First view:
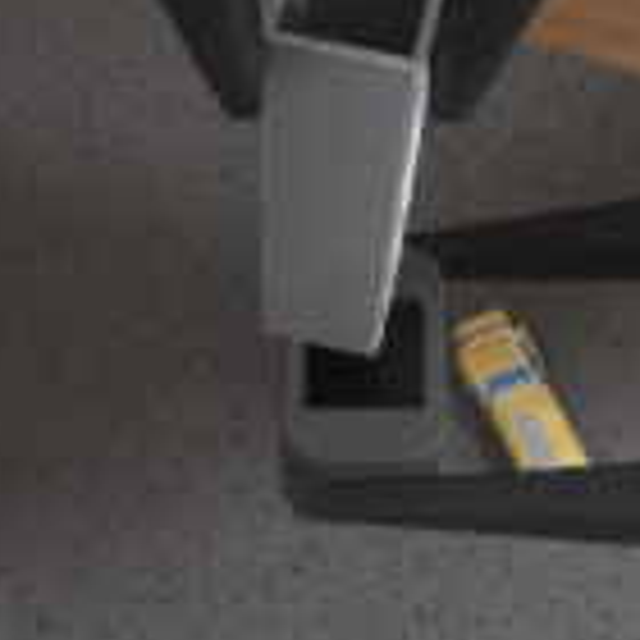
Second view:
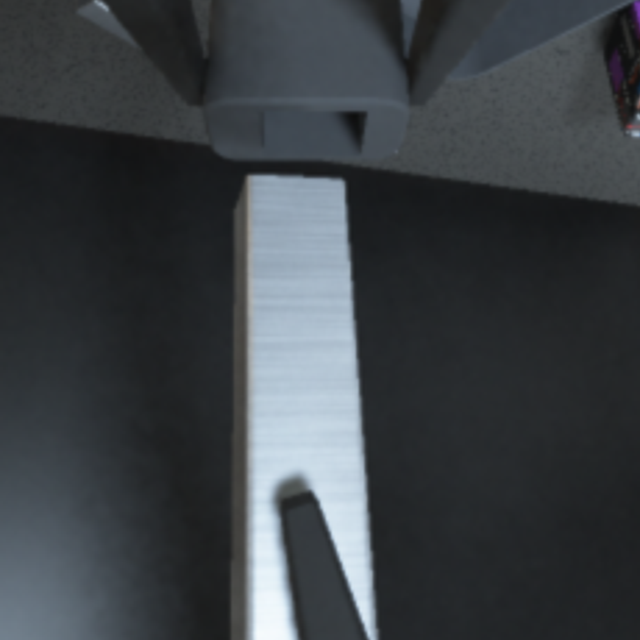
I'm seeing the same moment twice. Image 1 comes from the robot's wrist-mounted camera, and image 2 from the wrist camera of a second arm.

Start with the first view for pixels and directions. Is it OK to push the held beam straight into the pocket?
Not yet. Swing the held beam's back end 2° to the left and 2° further from the camera, pivoting on its tip. Twist it 12° anticlockwise, as seen from its back end. Shift the held beam 5.8 mm to the right and 5.1 mm nearer to the camera. Then guide it straight in.
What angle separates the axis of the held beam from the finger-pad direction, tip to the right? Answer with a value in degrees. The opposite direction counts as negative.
-2
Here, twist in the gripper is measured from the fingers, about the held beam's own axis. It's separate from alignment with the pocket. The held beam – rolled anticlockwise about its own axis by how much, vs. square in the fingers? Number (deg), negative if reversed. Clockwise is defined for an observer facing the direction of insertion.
-12
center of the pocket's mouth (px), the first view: (363, 351)
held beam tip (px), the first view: (331, 292)
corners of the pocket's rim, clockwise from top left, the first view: (304, 296), (423, 298), (426, 410), (299, 408)
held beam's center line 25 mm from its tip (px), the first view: (338, 217)
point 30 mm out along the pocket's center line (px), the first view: (367, 263)
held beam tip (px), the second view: (287, 197)
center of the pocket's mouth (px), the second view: (312, 134)
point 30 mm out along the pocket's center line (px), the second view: (313, 276)
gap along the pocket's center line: 11.7 mm
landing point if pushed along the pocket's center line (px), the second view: (288, 146)
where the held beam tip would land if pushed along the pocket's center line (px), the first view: (331, 325)
